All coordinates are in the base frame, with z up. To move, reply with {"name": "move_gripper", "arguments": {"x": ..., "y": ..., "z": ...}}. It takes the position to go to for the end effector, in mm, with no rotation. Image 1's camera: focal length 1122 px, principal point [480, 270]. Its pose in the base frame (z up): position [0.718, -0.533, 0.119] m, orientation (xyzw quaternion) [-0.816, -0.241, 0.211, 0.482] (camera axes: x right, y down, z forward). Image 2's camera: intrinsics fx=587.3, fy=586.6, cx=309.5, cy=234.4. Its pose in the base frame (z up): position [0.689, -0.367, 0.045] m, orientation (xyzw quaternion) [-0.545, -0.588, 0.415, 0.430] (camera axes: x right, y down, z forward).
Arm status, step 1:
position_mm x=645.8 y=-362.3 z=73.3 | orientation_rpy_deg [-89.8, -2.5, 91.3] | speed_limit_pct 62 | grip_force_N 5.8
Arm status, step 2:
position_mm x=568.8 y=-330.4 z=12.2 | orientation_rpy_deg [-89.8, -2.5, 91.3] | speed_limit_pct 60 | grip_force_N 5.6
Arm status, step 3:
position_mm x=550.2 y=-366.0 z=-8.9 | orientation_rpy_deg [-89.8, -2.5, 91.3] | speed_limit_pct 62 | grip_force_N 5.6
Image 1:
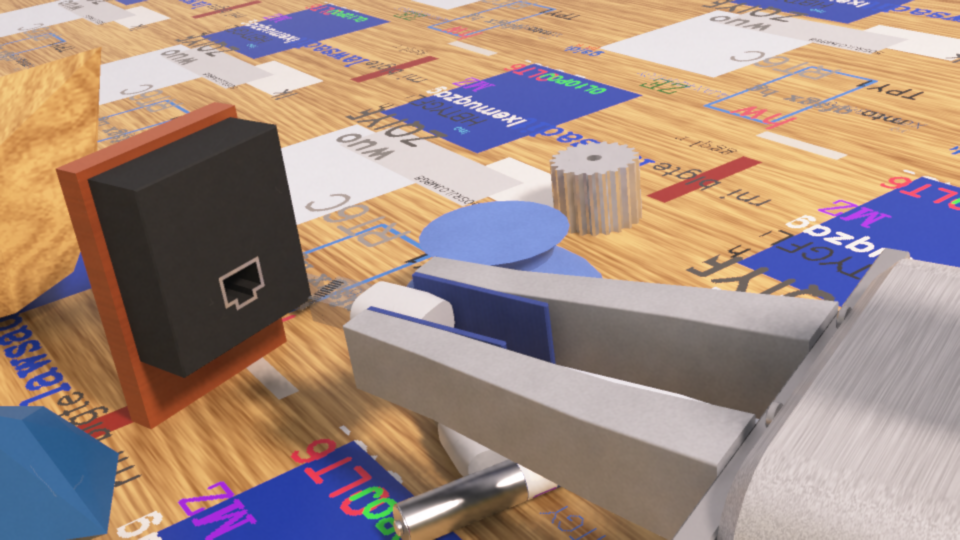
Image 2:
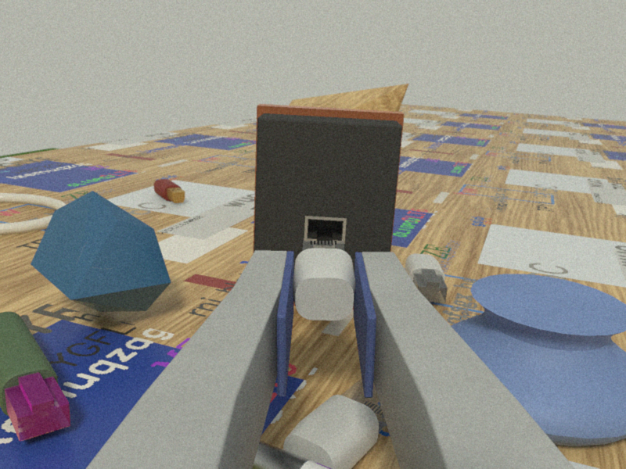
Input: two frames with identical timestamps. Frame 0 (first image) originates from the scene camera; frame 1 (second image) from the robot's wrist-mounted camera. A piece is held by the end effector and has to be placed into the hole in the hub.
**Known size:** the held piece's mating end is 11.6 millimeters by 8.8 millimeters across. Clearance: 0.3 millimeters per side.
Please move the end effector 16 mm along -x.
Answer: {"name": "move_gripper", "arguments": {"x": 534.2, "y": -366.0, "z": -8.9}}
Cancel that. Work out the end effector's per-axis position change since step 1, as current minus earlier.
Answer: x=-95.6 y=-3.7 z=-82.2
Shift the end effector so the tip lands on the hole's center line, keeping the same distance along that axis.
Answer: {"name": "move_gripper", "arguments": {"x": 550.2, "y": -365.6, "z": -11.7}}
